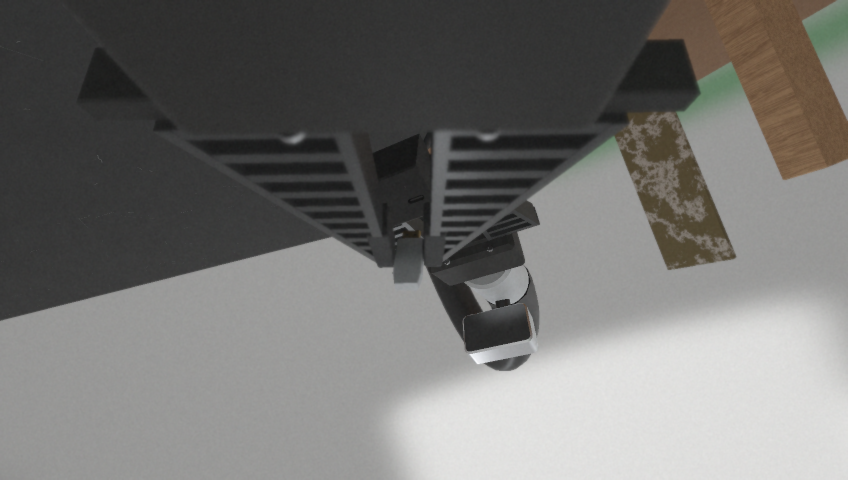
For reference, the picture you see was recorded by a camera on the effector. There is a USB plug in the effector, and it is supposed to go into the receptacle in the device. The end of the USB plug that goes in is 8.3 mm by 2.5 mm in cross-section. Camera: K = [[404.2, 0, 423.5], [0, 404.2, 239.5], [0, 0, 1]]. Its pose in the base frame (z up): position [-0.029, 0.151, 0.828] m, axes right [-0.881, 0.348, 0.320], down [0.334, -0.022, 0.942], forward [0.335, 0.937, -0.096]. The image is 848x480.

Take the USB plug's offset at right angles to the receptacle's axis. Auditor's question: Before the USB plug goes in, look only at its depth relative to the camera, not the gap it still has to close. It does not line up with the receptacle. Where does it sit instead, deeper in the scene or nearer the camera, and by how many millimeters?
Deeper in the scene, 4 mm
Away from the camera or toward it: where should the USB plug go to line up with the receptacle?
Toward it
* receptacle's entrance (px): x=416, y=199
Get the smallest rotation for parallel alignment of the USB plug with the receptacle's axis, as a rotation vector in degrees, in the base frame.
[1, 0, 0]
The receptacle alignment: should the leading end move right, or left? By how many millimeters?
0 mm
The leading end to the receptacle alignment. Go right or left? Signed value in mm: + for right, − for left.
0
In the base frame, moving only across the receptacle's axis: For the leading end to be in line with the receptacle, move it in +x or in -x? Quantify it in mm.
-x, 2 mm
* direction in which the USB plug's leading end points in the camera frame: [0.04, -0.66, 0.75]
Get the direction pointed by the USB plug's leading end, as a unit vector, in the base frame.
[0.00, 0.73, -0.68]
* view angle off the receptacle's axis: 35°
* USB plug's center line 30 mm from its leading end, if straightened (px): x=406, y=279
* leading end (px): x=411, y=232
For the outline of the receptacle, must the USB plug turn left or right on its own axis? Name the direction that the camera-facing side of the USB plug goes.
left
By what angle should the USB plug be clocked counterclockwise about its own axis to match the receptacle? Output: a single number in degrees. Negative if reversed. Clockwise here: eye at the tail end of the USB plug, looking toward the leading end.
21
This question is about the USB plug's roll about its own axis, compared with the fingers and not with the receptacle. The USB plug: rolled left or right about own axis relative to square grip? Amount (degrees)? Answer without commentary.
left, 4°
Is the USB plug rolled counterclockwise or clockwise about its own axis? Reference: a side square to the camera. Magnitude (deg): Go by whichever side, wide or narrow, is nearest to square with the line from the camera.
counterclockwise, 10°
